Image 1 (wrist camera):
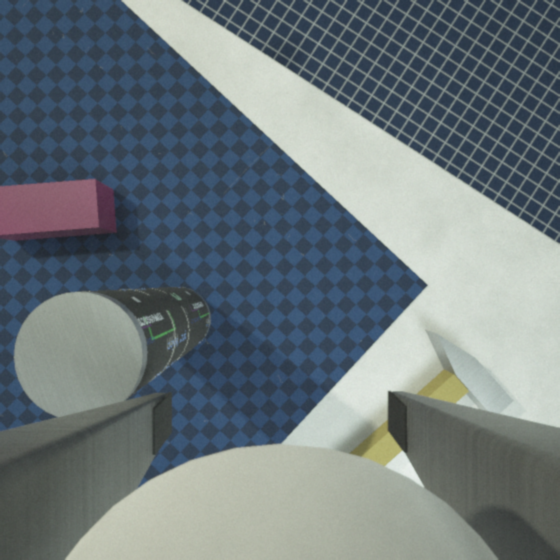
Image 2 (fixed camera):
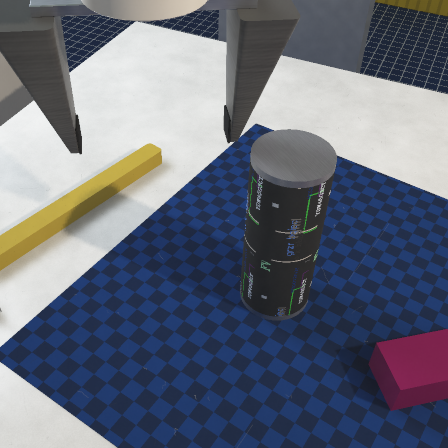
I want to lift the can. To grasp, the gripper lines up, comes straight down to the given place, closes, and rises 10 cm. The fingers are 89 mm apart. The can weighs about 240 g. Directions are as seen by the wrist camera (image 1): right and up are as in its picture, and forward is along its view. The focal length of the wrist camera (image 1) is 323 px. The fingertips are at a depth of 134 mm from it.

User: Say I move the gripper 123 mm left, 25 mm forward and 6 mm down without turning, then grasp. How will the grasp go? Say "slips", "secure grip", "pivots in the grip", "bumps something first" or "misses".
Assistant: bumps something first

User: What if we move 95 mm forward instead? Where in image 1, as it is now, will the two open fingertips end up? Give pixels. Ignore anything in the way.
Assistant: (216, 357) and (342, 356)

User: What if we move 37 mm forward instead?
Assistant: (195, 383) and (363, 382)
